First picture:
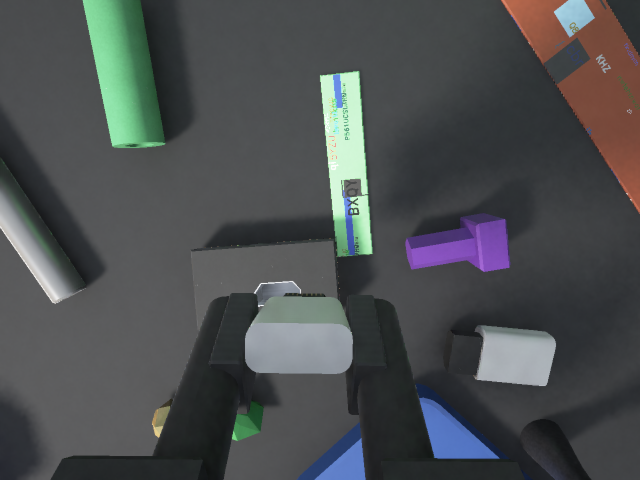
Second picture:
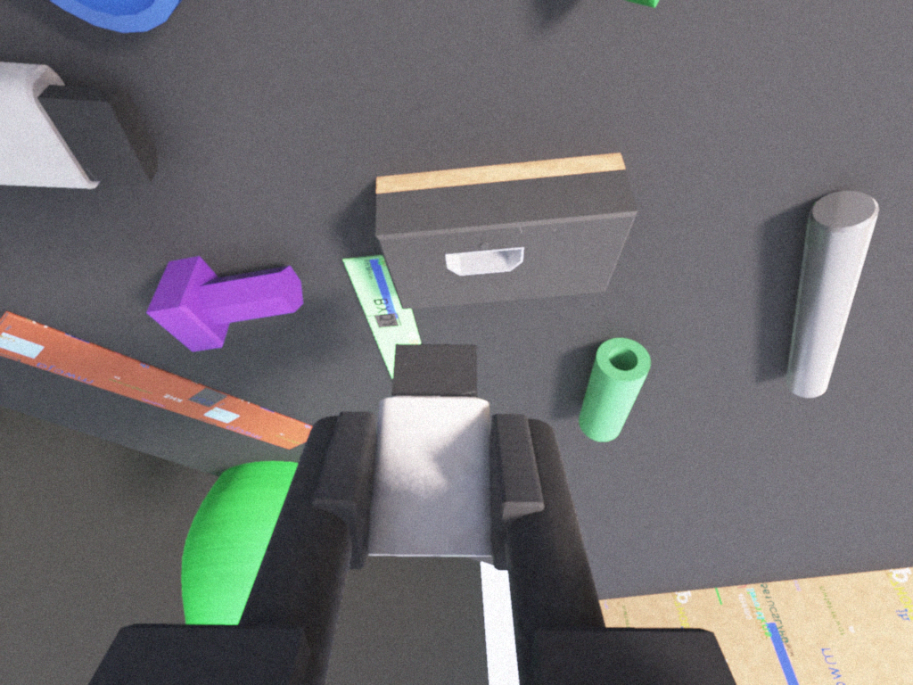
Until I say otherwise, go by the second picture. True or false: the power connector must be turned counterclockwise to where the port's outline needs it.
True
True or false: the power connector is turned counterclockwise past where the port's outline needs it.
False
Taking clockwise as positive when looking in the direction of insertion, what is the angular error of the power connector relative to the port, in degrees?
5°
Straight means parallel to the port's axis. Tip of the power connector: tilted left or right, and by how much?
Right by 4°
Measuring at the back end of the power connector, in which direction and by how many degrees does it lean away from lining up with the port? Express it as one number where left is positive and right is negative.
+4°
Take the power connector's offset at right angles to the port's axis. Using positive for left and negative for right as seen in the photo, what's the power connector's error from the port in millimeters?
+14 mm
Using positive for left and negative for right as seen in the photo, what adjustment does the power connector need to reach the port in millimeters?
-14 mm
